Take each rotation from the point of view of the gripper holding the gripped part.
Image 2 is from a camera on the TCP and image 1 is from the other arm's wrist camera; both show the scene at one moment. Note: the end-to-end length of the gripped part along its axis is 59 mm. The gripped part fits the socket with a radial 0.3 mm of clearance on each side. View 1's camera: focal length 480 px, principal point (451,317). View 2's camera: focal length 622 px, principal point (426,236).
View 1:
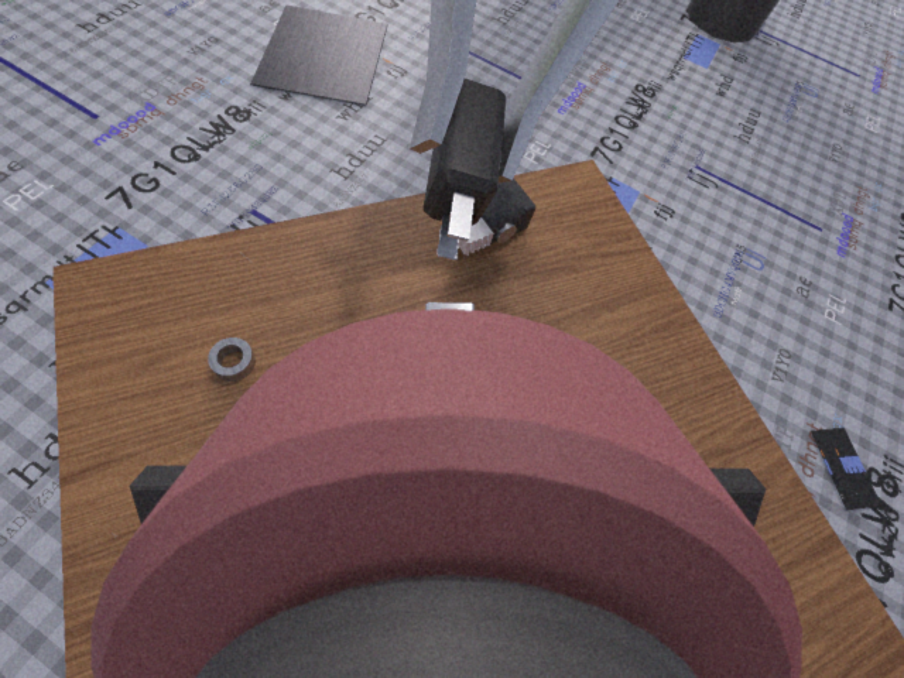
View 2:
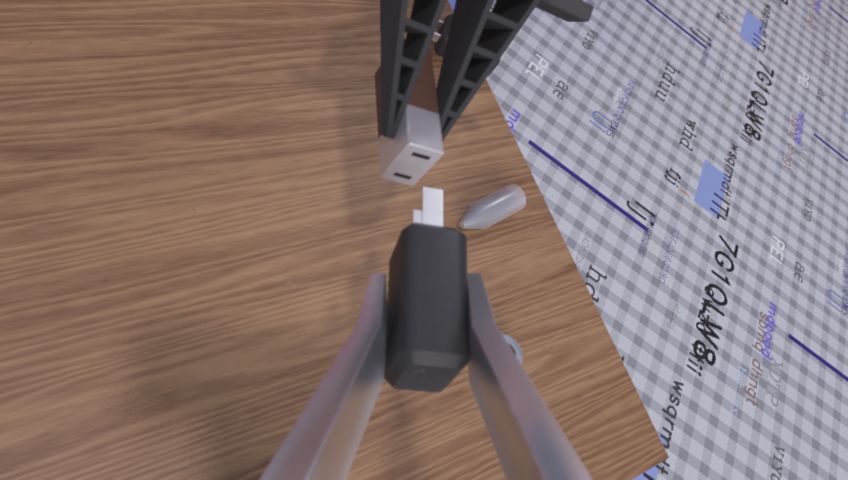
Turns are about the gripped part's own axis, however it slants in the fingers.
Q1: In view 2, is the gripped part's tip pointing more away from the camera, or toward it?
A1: away
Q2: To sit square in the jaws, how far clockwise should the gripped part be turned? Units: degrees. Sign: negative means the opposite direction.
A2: -14
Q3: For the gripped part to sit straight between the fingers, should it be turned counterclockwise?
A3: yes
